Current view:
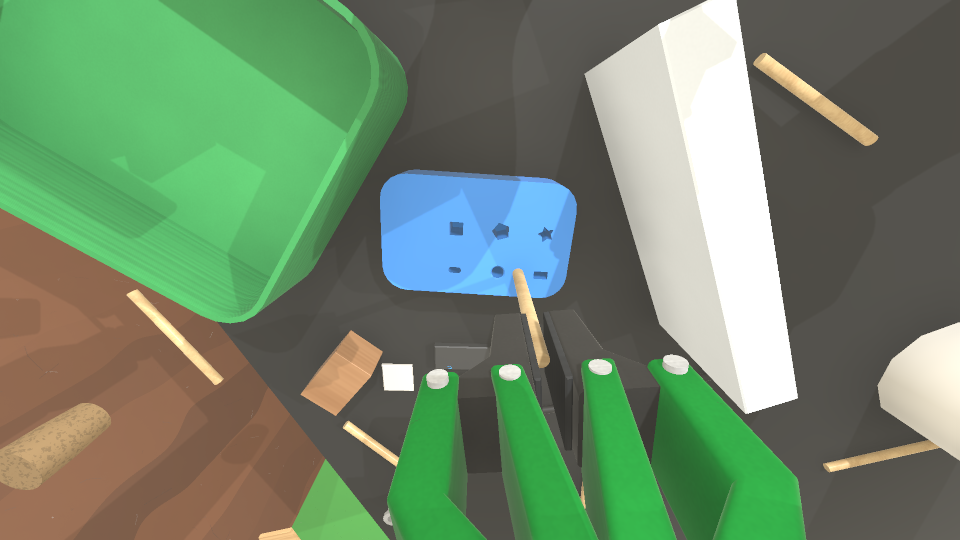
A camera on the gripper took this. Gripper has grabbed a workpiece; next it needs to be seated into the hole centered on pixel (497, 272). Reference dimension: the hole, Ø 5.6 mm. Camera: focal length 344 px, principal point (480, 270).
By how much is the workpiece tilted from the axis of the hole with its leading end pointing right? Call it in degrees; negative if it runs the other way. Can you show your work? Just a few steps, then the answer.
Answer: Leading end at (517, 273)
50 mm back along its center line: (533, 331)
If it were straight, that would be at (532, 331)
The difference has a component of 0.5 px right
At about 3.21 px/mm, that's 0.5 / 3.21 = 0.2 mm
Its back end leans asin(0.2 / 50) = 0° that way
Final answer: 0
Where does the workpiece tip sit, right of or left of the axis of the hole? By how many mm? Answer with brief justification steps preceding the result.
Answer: Leading end at (517, 273), hole at (497, 272)
Gap along the axis ≈ 0.2 mm
Pushed straight in, it lands at (517, 273)
Its miss has a component of 19.9 px right
Scale that way ≈ 2.23 px/mm
Offset = 19.9 / 2.23 = 8.9 mm
Final answer: 8.9 mm right
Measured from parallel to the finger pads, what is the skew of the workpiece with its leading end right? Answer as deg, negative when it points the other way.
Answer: 0
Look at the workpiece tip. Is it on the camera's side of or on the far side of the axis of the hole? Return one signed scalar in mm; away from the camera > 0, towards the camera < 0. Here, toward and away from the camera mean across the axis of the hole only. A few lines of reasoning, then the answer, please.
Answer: Leading end at (517, 273), hole at (497, 272)
Gap along the axis ≈ 0.2 mm
Pushed straight in, it lands at (517, 273)
Its miss has a component of 4.3 px away from the camera
Scale that way ≈ 2.07 px/mm
Offset = 4.3 / 2.07 = 2.1 mm
Final answer: +2.1
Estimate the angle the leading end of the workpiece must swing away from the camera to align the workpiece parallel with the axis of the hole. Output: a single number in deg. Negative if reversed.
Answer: 0
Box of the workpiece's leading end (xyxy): [512, 268, 523, 278]
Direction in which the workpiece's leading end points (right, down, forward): [0.01, -0.35, 0.94]
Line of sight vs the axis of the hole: 21°
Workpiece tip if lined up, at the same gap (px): (497, 272)
